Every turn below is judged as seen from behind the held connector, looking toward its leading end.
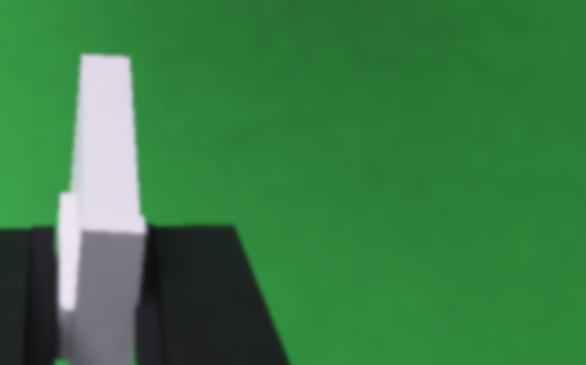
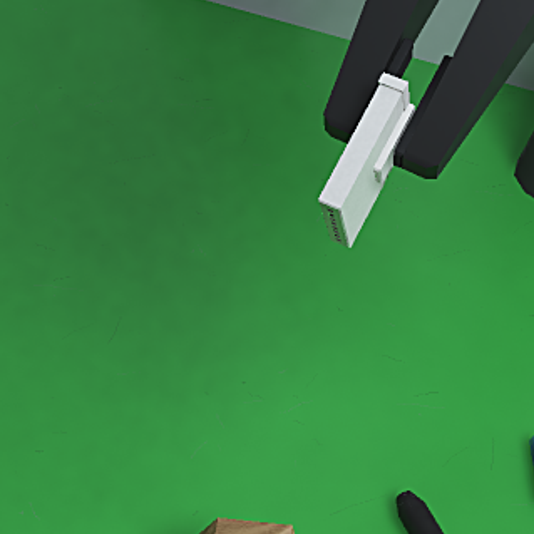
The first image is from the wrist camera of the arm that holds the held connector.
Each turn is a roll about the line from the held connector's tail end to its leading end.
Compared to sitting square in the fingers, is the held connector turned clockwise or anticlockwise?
clockwise
